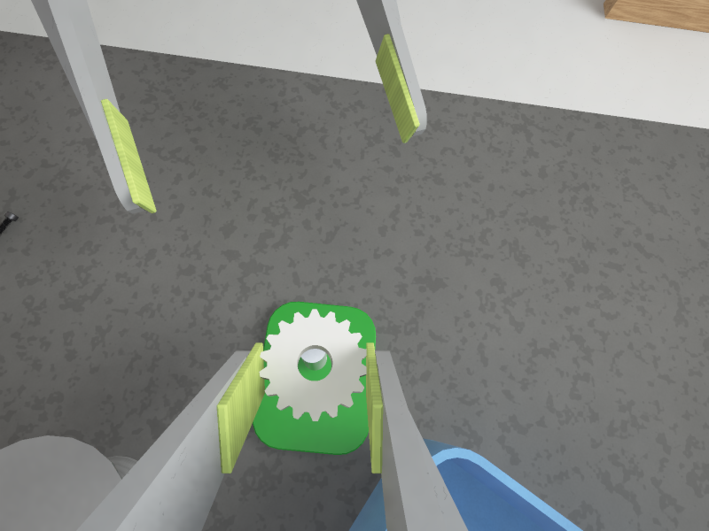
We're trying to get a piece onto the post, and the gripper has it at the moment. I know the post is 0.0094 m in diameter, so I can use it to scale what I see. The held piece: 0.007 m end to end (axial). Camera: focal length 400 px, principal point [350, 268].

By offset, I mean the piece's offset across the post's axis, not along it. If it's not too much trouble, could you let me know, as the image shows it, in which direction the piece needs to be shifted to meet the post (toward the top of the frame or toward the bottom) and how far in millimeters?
Toward the top of the frame, 6.8 mm

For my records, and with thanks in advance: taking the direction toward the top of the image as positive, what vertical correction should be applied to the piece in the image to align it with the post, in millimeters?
+6.8 mm

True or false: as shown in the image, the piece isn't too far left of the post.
True

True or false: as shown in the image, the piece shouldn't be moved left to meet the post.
False

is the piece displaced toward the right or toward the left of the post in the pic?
toward the right
